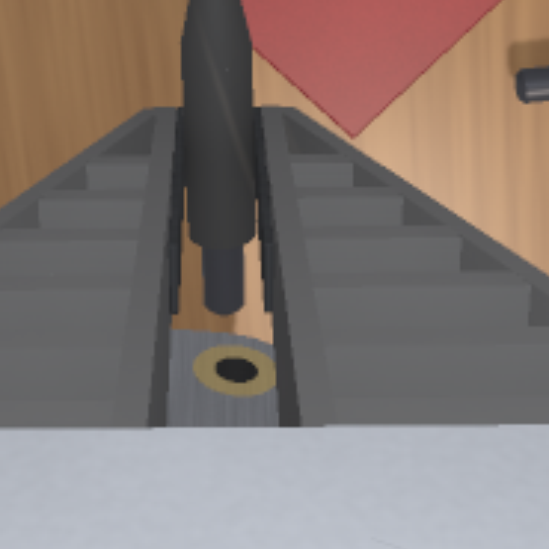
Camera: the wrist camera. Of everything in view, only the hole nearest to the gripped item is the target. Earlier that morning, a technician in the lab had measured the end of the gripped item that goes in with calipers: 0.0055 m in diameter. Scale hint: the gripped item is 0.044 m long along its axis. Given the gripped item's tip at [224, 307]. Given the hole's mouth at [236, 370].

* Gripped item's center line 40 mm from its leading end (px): [215, 19]
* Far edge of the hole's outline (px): [237, 357]
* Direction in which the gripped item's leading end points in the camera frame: [0.03, 0.95, 0.32]
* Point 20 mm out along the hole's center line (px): [251, 237]
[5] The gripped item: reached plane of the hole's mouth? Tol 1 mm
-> No
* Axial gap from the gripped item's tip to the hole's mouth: 9 mm
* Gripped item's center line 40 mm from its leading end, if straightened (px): [255, 20]
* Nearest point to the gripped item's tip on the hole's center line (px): [243, 309]
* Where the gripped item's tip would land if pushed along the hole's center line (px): [218, 368]
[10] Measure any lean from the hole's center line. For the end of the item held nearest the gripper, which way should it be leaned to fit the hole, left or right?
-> right
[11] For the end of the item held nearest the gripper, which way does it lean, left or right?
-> left
